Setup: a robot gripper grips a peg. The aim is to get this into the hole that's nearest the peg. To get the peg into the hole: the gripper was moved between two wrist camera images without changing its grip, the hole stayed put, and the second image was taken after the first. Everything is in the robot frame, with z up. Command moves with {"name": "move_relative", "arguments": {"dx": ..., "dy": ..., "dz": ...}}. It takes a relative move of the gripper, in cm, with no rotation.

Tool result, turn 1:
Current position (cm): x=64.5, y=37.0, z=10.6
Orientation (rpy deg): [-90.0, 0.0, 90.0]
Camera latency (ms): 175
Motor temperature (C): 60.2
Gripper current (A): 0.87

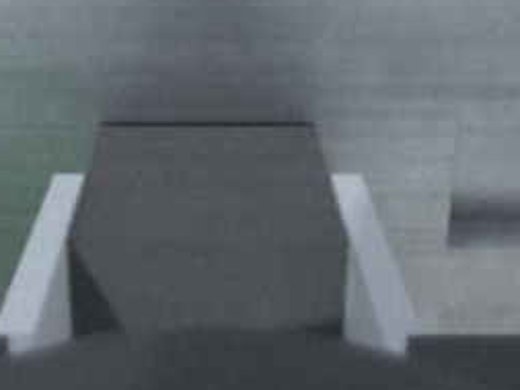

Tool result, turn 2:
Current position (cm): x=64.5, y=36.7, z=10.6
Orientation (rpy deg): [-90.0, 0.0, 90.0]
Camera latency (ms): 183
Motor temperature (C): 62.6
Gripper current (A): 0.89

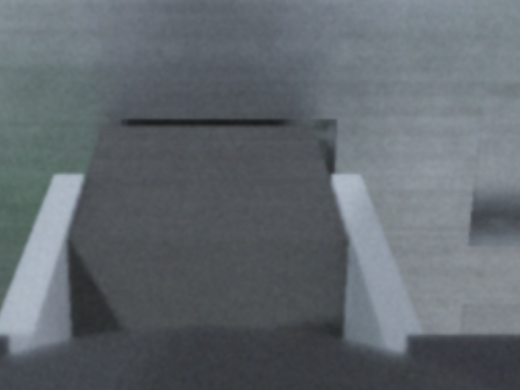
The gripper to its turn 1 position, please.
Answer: {"name": "move_relative", "arguments": {"dx": 0.0, "dy": 0.3, "dz": 0.0}}

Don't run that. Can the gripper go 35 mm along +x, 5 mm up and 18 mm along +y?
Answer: {"name": "move_relative", "arguments": {"dx": 3.5, "dy": 1.8, "dz": 0.5}}
